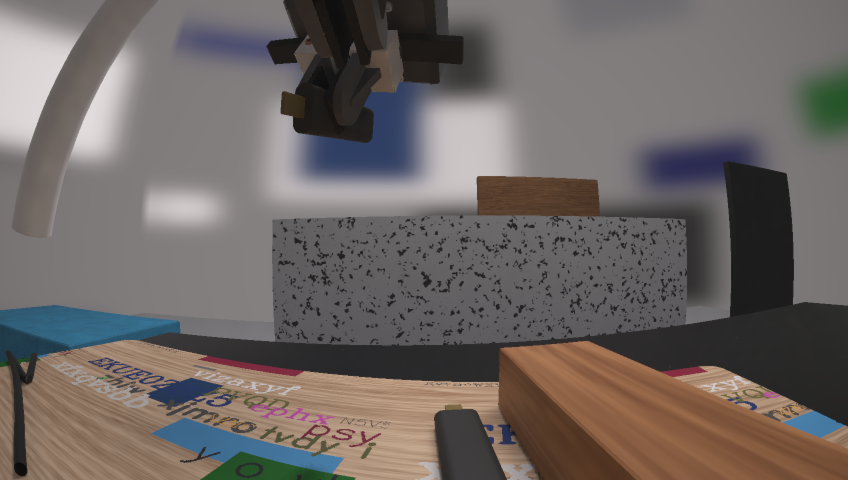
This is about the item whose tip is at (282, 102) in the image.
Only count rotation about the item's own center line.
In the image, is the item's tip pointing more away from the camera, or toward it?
Toward
